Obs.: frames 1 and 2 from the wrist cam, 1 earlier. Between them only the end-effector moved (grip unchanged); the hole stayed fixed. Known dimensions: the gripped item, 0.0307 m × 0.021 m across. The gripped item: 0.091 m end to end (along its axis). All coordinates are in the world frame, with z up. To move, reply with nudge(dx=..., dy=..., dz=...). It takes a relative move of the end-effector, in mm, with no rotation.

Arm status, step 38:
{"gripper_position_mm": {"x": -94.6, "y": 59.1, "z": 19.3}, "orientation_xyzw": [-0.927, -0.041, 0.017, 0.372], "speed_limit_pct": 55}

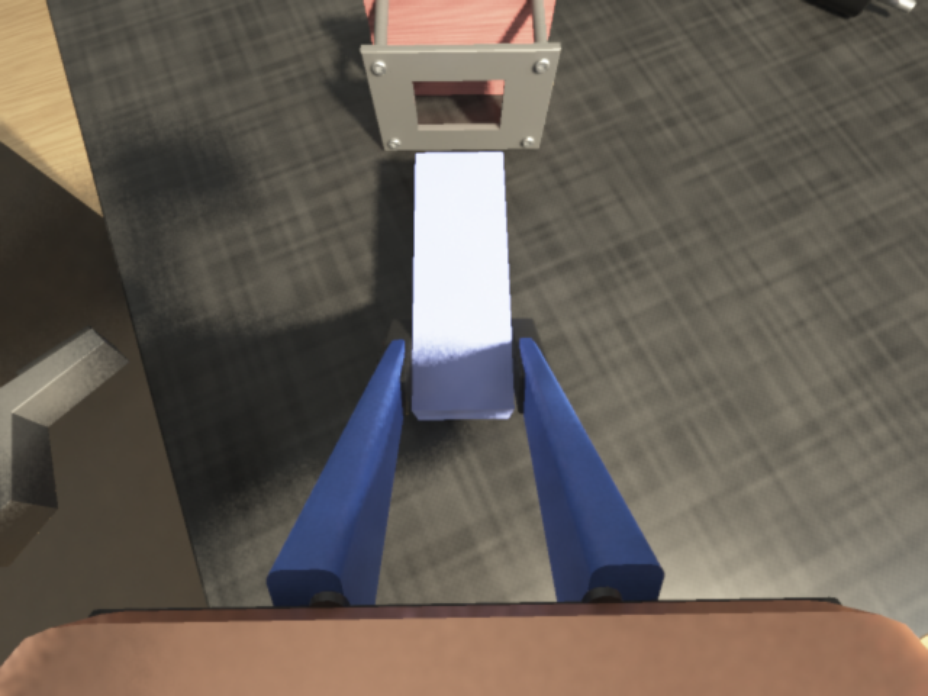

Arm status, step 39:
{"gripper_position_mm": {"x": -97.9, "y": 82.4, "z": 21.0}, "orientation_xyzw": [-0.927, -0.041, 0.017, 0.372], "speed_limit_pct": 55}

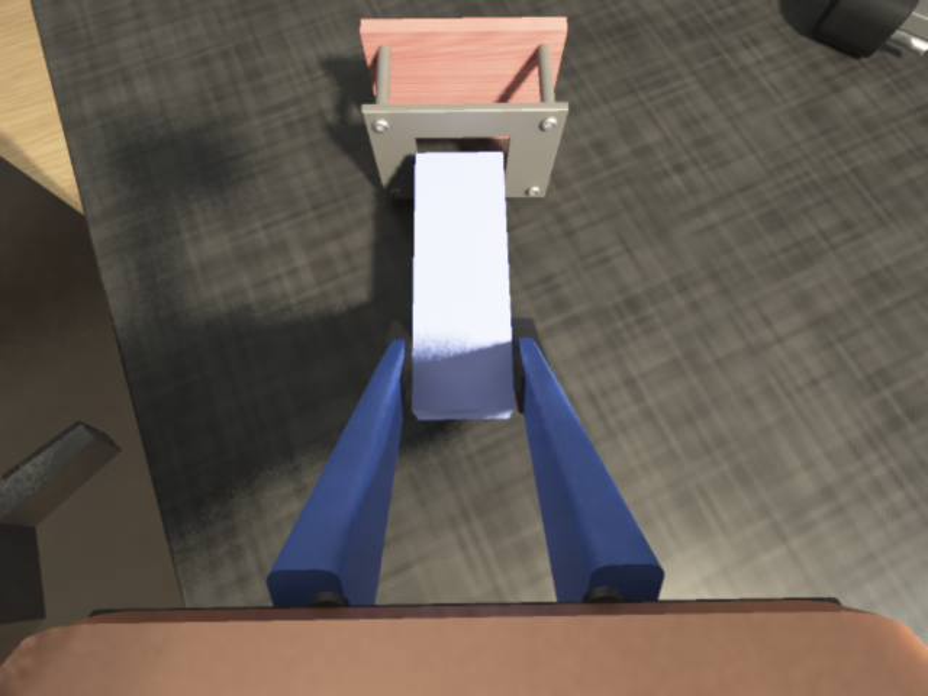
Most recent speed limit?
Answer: 55%
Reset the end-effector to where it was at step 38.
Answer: nudge(dx=3.3, dy=-23.3, dz=-1.7)
